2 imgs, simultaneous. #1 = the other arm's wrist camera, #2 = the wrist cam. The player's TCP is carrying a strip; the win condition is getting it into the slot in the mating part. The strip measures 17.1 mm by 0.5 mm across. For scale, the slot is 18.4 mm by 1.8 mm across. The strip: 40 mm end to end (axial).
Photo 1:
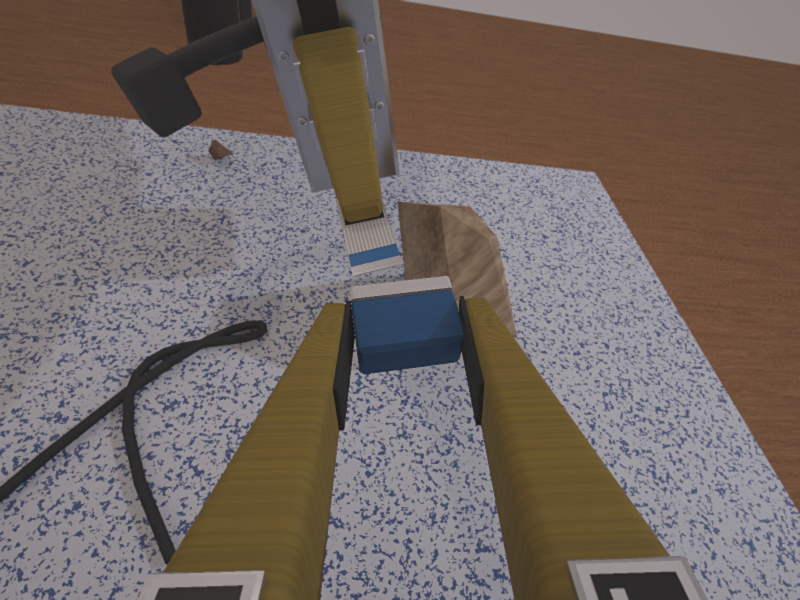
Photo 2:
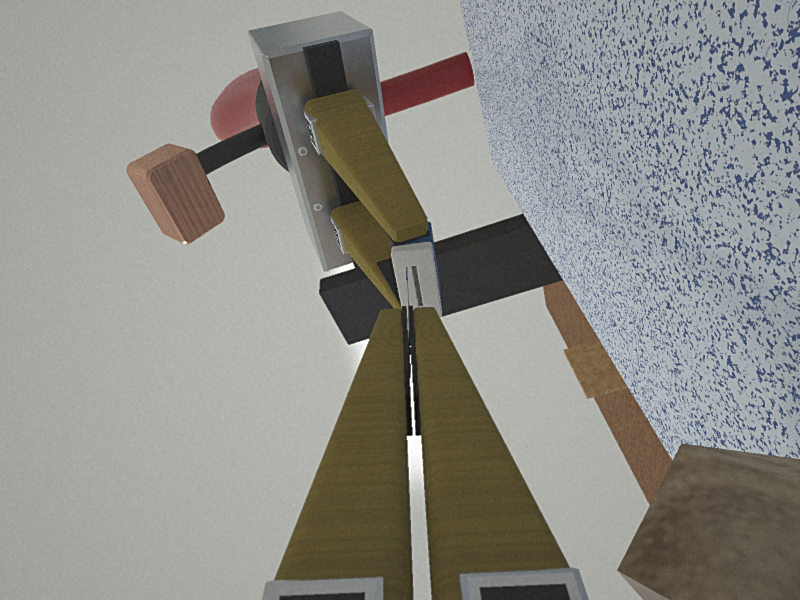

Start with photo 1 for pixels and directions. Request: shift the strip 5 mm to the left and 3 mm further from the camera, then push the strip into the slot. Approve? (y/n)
No. That move goes the wrong way. Tilt the strip's rear end 4 degrees to the right and 2 degrees nearer to the camera, pivoting on its tip. Twist it 7 degrees anticlockwise, as seen from its rear end. Move the strip 5 mm to the right and 3 mm further from the camera. Then slide it straight in.
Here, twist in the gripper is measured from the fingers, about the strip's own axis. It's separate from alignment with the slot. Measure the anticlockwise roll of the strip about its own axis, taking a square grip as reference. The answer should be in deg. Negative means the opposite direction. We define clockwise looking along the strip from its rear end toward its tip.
0
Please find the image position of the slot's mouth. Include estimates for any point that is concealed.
(399,294)
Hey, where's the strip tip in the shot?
(378,270)
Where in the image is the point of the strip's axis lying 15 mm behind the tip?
(369,239)
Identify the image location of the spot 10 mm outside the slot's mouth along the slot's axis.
(394,271)
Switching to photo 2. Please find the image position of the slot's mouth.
(417,286)
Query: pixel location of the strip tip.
(407,288)
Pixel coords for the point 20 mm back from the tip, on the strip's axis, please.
(408,317)
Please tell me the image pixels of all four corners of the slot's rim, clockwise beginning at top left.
(411,266), (416,266), (423,306), (418,306)
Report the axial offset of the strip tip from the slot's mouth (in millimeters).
9 mm
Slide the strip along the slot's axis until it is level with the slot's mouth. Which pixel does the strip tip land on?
(408,275)
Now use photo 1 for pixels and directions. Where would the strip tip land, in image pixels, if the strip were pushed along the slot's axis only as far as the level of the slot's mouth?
(381,292)
